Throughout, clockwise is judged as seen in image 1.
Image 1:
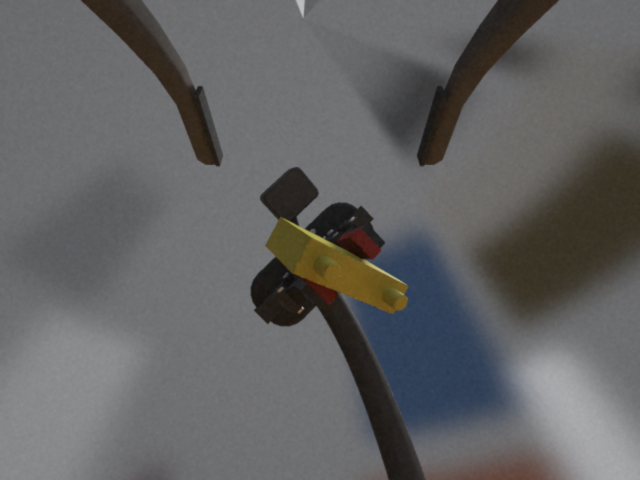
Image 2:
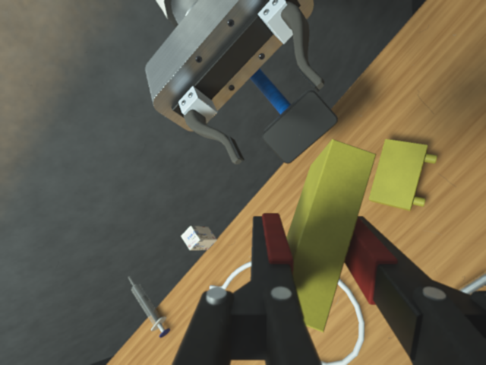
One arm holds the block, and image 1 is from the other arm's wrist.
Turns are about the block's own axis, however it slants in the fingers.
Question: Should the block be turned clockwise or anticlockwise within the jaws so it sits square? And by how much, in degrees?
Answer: clockwise, 20.3°

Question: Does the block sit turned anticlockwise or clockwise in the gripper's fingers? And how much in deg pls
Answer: anticlockwise, 20.3°
